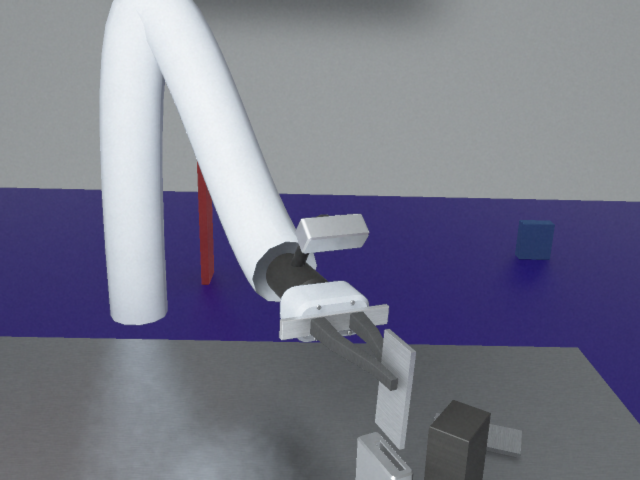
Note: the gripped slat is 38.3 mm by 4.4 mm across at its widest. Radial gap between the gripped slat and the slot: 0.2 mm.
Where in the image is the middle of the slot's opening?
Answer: (389, 455)
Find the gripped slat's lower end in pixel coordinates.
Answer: (389, 435)
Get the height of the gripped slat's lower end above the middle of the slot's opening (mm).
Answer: 22
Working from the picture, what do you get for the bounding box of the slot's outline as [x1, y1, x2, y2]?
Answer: [374, 440, 404, 470]
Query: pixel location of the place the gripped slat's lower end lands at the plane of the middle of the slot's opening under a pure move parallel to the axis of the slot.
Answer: (387, 457)
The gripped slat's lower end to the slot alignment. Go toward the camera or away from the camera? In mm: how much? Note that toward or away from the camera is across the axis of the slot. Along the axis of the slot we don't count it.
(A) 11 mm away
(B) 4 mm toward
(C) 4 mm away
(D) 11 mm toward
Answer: C
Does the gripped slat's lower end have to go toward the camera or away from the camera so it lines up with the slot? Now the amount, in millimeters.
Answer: 4 mm away
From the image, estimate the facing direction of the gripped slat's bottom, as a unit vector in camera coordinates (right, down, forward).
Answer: [-0.06, 0.95, 0.32]
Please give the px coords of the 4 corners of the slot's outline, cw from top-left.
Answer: (374, 442), (379, 440), (404, 468), (399, 470)
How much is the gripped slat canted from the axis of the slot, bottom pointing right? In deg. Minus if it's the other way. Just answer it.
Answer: -2
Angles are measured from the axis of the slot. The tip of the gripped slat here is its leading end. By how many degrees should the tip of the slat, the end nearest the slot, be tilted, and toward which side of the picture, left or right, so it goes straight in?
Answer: 2° to the right
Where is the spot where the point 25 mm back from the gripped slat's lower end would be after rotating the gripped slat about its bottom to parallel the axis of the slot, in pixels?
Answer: (390, 407)
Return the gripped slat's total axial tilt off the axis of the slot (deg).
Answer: 2
